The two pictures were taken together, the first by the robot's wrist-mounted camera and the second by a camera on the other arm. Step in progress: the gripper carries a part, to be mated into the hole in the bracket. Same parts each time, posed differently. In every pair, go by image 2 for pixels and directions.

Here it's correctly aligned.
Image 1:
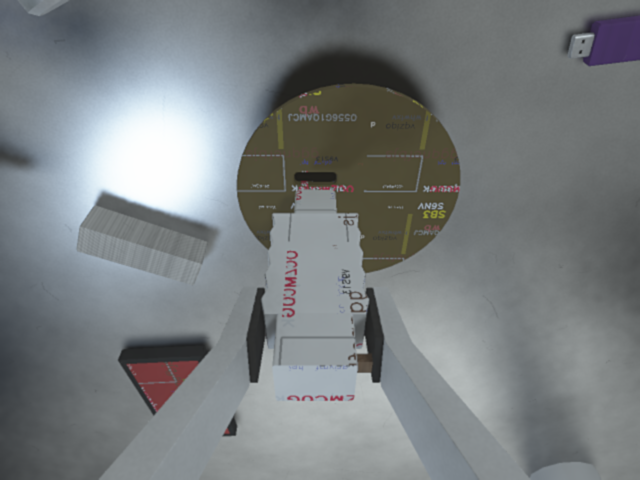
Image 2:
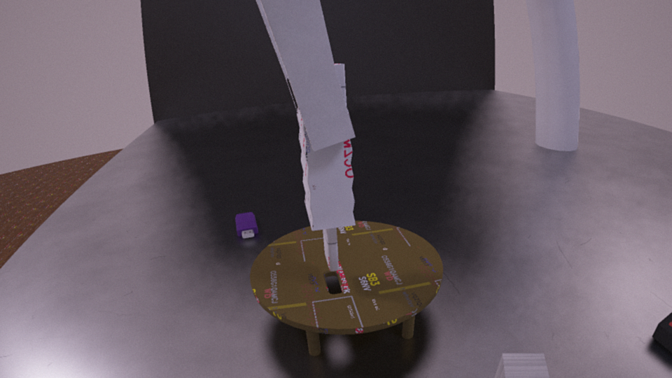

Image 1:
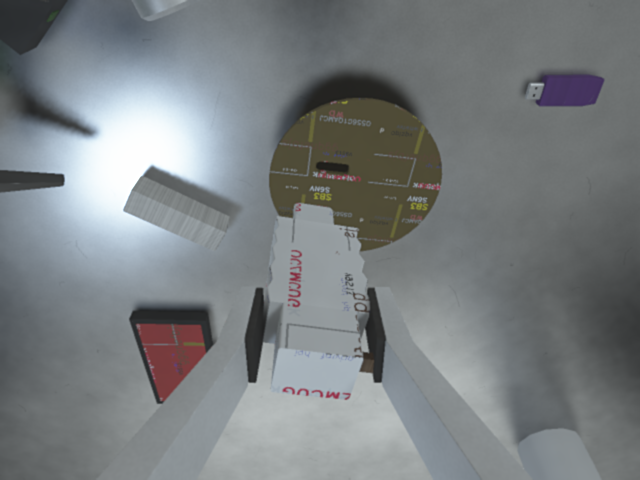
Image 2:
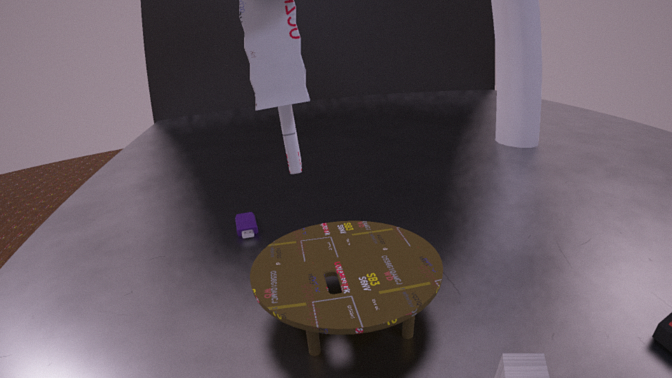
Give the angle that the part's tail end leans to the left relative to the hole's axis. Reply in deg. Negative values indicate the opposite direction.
4.7

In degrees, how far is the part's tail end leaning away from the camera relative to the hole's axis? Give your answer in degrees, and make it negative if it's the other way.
-0.5
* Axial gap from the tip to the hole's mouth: 56.6 mm

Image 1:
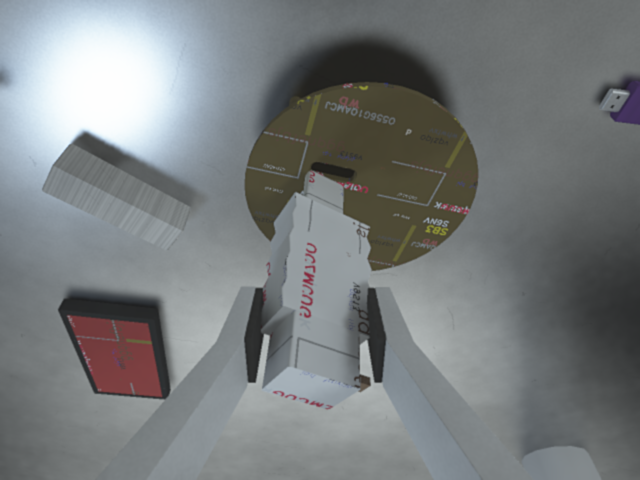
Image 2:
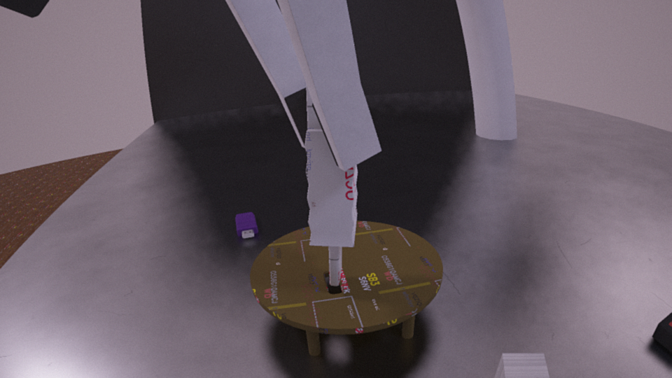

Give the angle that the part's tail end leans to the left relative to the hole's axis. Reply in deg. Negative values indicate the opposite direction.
-2.4

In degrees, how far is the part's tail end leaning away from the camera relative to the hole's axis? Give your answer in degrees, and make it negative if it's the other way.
-1.4
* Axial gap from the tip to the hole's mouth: 4.9 mm

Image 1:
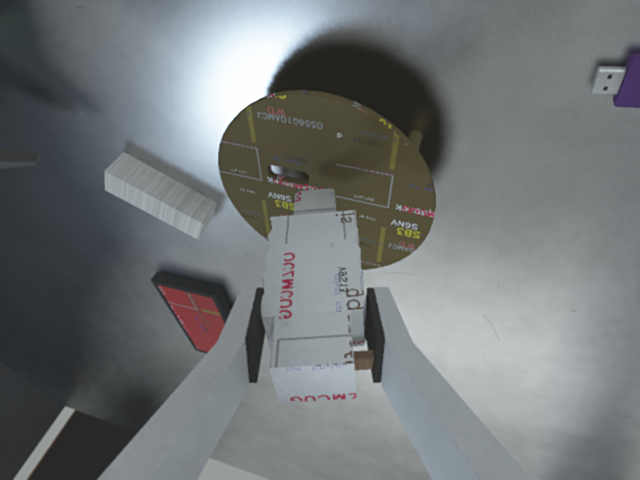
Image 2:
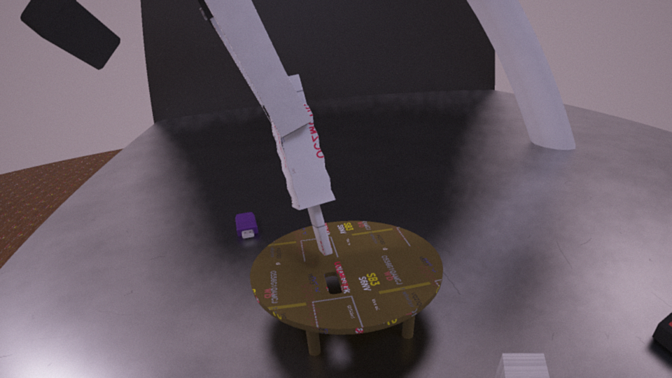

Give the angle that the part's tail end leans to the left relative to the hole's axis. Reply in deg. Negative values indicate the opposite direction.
11.0

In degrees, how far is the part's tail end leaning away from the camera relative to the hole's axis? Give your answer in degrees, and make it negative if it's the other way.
17.8
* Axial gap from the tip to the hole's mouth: 7.3 mm

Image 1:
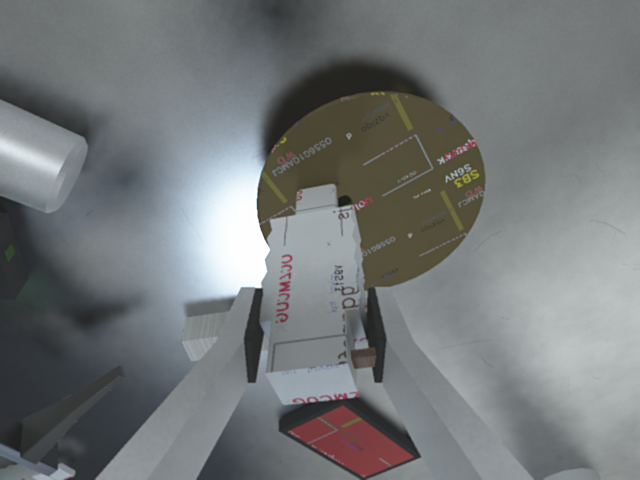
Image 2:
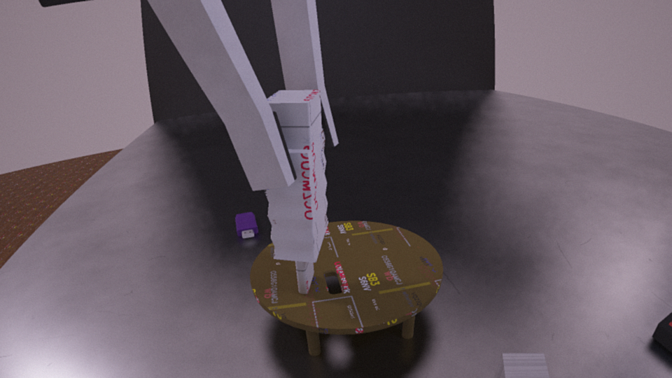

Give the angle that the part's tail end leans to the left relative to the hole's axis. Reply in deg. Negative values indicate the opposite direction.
-1.4

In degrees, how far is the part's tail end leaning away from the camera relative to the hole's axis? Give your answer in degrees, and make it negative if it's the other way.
-6.3
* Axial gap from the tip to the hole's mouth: 1.4 mm
